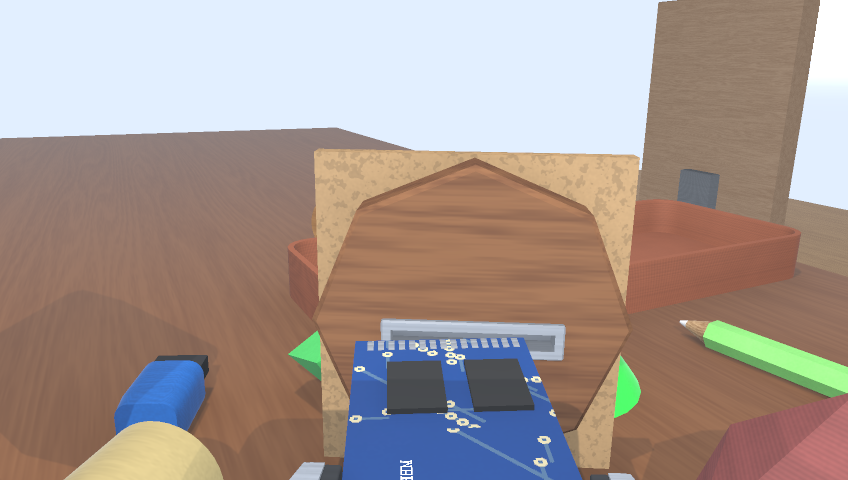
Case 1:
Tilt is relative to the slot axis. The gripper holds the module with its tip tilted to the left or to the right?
The tip is tilted to the left.
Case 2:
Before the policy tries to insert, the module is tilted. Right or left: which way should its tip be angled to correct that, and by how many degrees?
Right, 6 degrees
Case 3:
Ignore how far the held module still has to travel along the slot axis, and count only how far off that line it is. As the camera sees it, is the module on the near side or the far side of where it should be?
the near side
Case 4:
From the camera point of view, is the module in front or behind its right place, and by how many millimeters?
In front, 4.6 mm
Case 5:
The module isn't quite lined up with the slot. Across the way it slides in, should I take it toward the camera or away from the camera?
away
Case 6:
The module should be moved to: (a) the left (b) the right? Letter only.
b
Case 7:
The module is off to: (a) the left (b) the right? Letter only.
a
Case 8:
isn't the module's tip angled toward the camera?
yes
